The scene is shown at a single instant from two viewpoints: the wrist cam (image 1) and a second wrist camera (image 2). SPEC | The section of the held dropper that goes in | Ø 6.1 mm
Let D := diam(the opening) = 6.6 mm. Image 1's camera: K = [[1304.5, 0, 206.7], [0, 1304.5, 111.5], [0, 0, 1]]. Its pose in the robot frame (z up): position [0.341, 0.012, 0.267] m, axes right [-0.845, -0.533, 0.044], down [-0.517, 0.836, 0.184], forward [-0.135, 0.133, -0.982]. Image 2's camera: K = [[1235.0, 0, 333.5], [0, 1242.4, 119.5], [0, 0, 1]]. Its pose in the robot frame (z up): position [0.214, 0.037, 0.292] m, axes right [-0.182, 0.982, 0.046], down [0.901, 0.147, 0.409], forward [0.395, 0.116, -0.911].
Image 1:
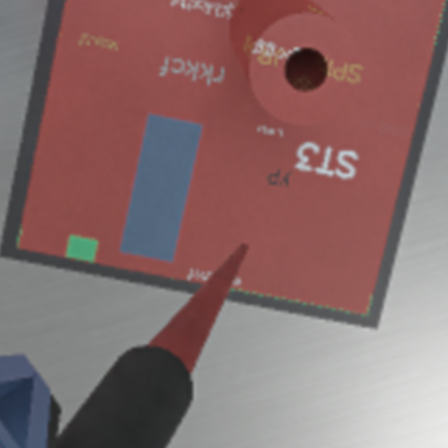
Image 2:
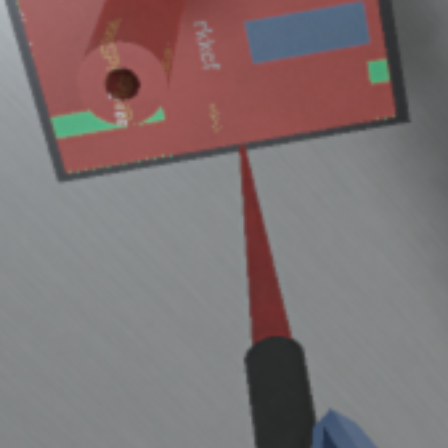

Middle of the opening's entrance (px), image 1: [306, 69]
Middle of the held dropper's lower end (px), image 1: [244, 247]
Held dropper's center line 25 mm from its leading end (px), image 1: [201, 311]
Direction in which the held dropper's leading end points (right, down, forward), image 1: [0.22, -0.19, 0.96]
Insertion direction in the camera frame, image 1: [-0.04, -0.18, 0.98]
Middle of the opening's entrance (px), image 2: [122, 84]
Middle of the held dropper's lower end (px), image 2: [242, 147]
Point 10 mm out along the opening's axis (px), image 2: [116, 106]
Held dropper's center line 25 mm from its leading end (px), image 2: [258, 250]
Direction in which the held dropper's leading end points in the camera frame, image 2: [-0.15, -0.61, 0.78]
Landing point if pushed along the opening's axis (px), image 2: [245, 94]
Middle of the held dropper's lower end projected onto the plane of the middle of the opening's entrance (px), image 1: [233, 203]
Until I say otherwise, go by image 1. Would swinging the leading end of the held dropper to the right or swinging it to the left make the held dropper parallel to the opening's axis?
Left
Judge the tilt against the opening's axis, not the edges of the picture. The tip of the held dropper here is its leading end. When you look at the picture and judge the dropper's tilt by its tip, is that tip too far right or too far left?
The tip is too far right.
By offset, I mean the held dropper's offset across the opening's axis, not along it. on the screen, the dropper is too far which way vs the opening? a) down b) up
a
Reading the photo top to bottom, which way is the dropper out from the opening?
Toward the bottom
